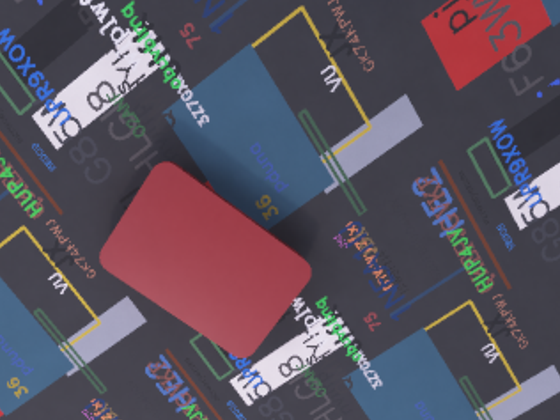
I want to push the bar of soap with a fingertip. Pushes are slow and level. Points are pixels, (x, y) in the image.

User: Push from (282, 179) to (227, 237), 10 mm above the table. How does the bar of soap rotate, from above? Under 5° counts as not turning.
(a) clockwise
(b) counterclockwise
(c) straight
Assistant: c
